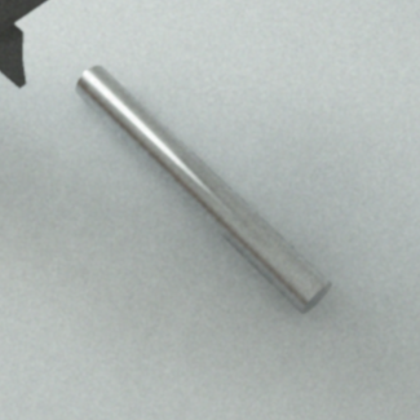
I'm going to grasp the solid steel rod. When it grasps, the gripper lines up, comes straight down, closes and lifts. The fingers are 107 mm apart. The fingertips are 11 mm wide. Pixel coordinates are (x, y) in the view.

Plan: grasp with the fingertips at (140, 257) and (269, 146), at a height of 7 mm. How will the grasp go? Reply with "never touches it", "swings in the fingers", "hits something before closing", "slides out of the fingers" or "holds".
holds
